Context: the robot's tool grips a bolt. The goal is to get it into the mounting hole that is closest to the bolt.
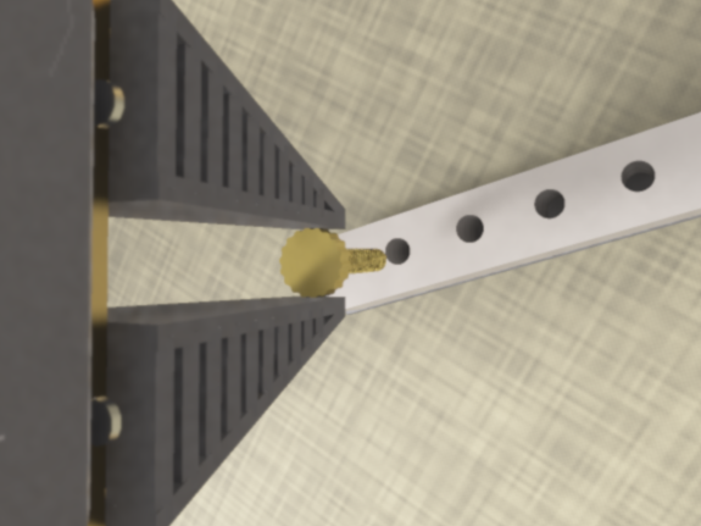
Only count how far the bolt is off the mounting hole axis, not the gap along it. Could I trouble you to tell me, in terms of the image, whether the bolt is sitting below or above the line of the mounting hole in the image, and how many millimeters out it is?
Below, 3 mm
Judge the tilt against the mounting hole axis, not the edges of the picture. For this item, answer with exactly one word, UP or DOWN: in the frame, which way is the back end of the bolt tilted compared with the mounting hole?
DOWN
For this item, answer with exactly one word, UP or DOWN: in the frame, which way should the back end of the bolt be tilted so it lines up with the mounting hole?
UP
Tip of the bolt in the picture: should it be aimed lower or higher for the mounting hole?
lower
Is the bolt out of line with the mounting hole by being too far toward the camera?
Yes
